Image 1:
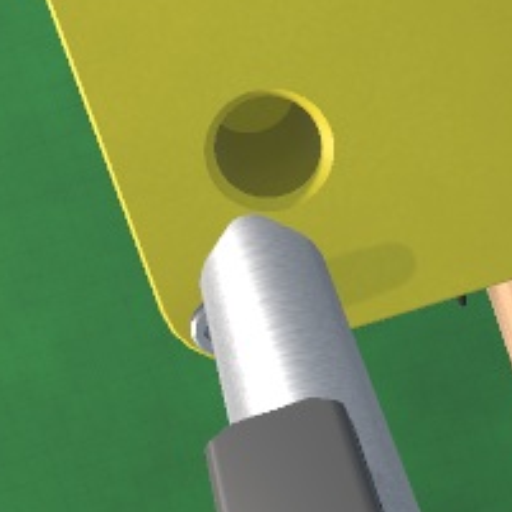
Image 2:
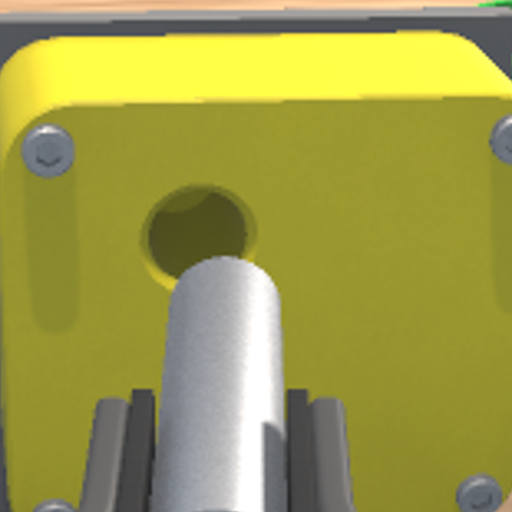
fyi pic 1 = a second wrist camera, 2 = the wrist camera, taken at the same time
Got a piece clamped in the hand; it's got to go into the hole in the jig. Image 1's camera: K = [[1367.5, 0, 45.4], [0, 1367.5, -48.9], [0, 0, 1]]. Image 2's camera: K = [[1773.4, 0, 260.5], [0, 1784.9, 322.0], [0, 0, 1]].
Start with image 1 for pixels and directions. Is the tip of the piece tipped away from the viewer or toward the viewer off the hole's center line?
toward
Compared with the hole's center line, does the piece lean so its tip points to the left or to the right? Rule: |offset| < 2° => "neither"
neither
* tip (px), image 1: (251, 239)
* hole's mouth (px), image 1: (269, 150)
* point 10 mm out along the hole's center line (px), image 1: (280, 183)
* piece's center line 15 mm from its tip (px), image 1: (280, 335)
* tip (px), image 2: (225, 280)
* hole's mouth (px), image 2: (199, 240)
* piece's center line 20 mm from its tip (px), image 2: (223, 368)
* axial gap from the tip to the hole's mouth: 20.7 mm
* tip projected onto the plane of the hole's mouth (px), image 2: (198, 207)
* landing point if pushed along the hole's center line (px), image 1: (232, 163)
